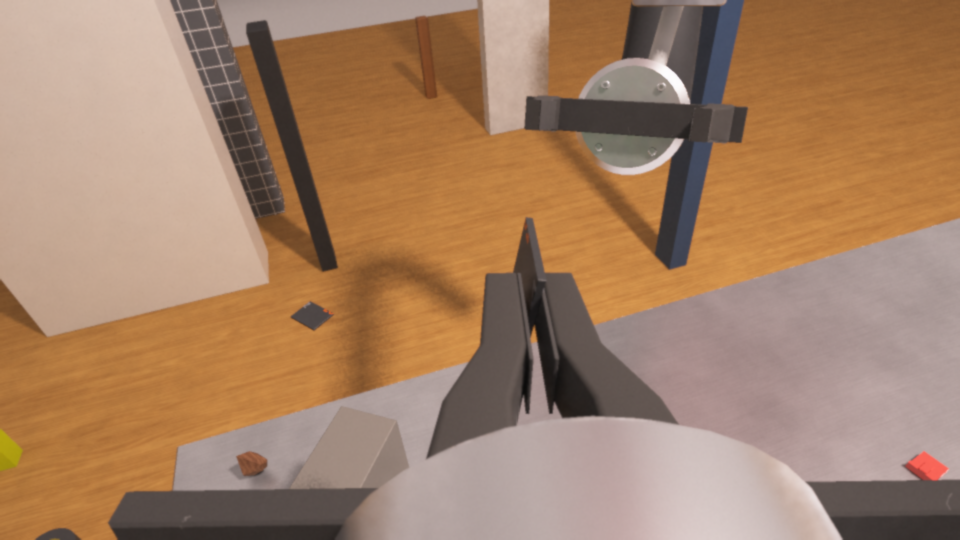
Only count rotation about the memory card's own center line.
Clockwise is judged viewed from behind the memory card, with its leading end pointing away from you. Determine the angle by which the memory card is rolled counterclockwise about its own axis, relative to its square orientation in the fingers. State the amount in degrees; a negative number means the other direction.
-9
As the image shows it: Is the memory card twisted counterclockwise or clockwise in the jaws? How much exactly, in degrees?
9° clockwise
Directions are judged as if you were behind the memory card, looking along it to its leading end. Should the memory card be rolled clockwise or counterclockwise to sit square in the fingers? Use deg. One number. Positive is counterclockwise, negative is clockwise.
9
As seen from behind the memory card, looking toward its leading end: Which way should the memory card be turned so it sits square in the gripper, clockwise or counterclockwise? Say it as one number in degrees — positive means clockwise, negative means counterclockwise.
-9
